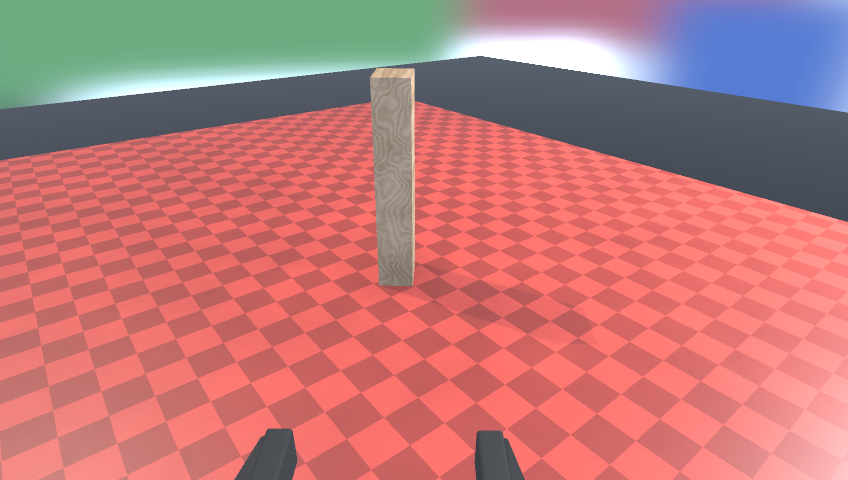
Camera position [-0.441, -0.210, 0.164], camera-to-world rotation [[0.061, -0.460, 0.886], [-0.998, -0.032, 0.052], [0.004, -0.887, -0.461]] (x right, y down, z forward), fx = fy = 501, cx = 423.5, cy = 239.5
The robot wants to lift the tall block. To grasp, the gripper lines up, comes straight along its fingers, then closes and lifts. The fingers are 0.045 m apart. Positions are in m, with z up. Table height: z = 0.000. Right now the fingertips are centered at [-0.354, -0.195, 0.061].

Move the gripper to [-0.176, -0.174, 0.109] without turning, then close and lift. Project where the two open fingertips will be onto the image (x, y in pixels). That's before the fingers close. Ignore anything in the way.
[344, 98] and [430, 98]

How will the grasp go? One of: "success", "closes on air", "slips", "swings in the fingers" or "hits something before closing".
success
